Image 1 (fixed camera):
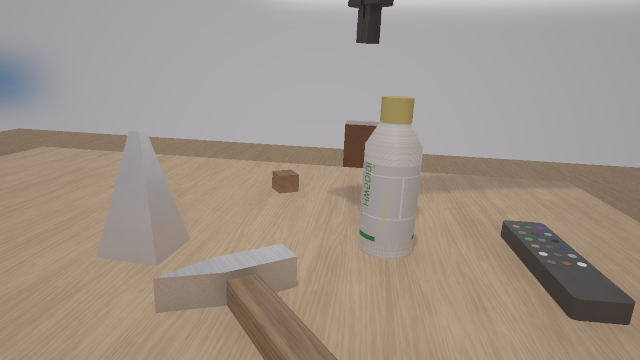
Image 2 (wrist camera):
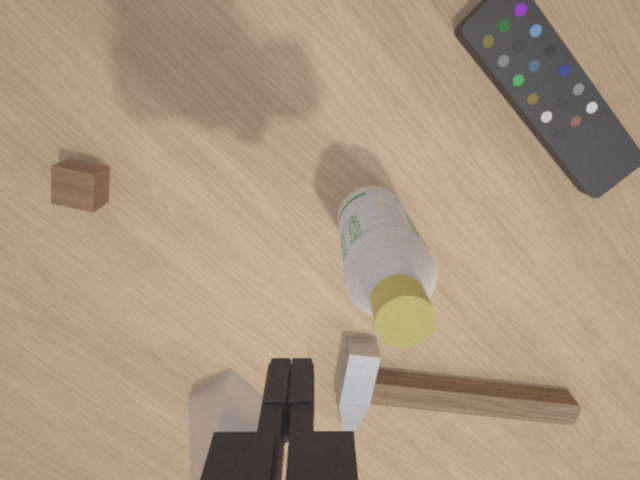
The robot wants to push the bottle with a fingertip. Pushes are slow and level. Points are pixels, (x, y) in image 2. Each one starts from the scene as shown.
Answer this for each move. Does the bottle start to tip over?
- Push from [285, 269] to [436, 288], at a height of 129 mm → Yes
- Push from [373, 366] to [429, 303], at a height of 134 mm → Yes
